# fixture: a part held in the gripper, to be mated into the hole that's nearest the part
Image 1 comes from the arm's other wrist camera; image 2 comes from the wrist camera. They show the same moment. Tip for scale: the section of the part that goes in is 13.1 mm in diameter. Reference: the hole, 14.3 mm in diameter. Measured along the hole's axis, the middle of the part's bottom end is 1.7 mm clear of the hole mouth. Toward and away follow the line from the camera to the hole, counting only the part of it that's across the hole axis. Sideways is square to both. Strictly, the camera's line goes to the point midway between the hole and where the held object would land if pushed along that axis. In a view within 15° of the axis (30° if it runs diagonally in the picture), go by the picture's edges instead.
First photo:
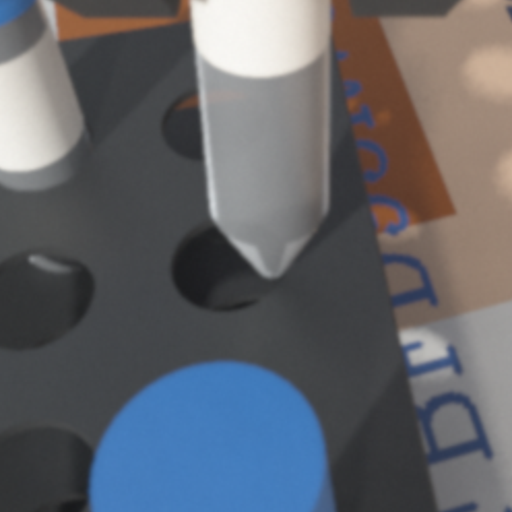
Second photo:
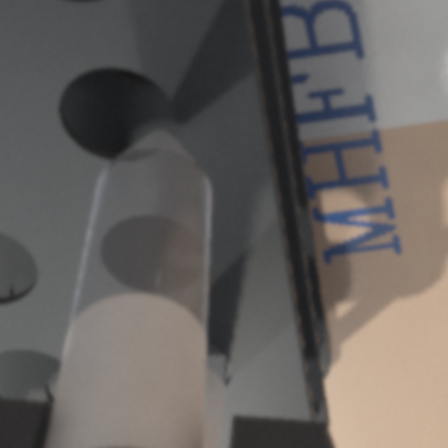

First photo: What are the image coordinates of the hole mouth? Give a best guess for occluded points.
(229, 260)
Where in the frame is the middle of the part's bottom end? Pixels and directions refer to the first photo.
(272, 266)
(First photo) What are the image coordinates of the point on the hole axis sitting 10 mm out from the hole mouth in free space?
(218, 211)
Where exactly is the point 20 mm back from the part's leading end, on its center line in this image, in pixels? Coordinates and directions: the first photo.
(267, 151)
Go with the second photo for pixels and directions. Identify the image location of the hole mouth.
(117, 116)
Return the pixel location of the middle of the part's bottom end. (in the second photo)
(160, 141)
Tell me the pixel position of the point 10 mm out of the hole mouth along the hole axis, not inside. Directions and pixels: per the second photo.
(102, 163)
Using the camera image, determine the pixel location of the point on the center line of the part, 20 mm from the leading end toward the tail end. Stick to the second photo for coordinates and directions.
(149, 238)
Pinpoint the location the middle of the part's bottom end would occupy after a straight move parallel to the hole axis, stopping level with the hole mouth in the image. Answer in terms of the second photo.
(162, 133)
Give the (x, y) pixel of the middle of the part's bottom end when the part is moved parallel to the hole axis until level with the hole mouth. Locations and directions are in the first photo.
(274, 274)
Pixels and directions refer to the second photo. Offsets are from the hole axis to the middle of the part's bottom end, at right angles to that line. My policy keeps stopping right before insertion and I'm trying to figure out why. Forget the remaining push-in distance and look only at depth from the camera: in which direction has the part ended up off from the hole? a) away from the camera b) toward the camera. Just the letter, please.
a
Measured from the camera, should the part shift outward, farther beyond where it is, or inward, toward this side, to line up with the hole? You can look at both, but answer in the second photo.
Inward
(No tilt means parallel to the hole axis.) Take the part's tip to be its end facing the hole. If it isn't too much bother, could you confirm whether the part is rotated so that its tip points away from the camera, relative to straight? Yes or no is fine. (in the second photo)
Yes
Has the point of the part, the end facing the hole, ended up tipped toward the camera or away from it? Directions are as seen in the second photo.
Away from it
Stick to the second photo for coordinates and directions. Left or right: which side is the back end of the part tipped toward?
Right
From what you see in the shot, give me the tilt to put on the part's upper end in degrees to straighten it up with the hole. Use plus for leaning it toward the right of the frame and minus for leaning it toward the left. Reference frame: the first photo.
-5.2°
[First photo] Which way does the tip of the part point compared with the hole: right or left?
Left
